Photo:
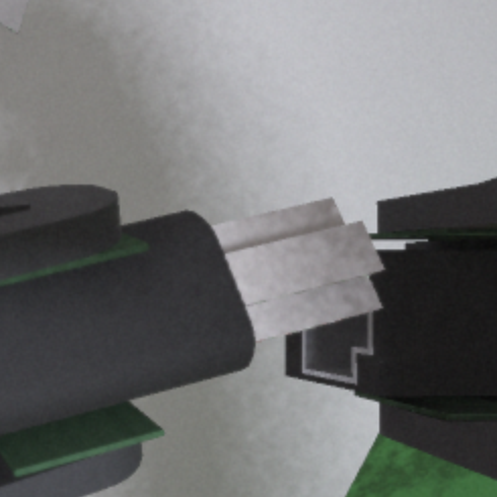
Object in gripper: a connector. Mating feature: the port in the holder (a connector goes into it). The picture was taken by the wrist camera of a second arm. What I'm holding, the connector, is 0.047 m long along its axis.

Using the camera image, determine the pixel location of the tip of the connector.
(336, 260)
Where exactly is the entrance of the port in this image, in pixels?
(327, 318)
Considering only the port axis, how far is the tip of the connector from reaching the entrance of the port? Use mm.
4.1 mm
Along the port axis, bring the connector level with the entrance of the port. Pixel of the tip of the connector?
(373, 260)
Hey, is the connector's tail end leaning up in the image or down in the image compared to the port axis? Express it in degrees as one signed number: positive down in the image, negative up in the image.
+13
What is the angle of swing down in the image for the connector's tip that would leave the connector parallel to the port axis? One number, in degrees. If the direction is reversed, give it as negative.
+13
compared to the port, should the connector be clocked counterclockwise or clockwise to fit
clockwise
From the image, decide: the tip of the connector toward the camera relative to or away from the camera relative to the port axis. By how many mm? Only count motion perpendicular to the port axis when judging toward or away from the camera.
toward, 6.7 mm
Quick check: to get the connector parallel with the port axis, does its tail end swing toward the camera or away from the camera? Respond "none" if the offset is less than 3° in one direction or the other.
none
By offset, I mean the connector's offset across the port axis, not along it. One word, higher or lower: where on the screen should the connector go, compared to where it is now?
lower
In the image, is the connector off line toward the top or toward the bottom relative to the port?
Toward the top
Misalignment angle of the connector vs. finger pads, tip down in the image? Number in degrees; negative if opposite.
0
